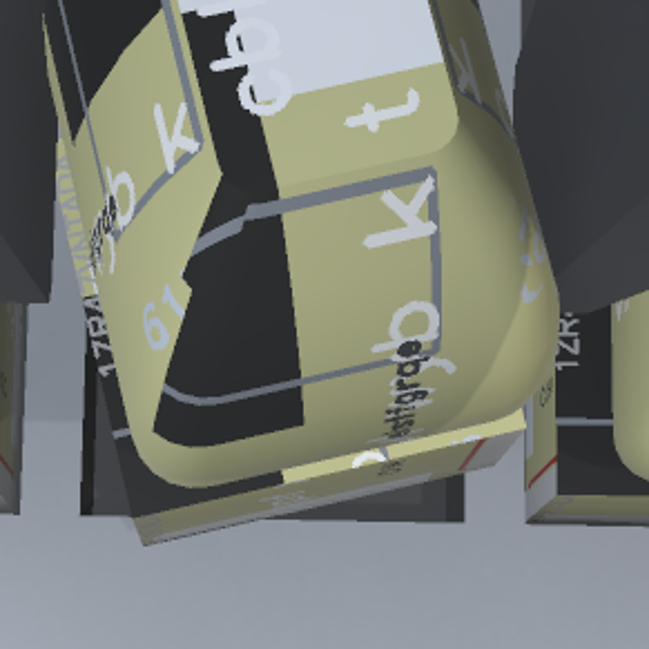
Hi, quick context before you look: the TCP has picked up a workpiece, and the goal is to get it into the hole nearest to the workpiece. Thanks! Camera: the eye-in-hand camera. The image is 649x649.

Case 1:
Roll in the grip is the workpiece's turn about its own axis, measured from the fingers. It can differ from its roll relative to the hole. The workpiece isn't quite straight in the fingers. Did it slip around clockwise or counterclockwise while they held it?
It slipped around counterclockwise, 14 degrees.
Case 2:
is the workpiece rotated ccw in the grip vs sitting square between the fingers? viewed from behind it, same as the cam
yes
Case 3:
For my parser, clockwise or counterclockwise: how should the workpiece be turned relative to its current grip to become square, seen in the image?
clockwise
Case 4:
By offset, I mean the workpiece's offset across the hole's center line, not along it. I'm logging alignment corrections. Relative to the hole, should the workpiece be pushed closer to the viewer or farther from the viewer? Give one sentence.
It should be pushed farther from the viewer.
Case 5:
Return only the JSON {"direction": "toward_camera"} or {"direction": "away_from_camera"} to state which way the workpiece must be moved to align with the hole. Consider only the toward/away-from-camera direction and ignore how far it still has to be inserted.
{"direction": "away_from_camera"}
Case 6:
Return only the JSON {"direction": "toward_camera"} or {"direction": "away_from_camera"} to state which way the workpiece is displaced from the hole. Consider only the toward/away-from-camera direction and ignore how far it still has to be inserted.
{"direction": "toward_camera"}
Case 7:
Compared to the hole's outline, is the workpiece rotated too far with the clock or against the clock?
against
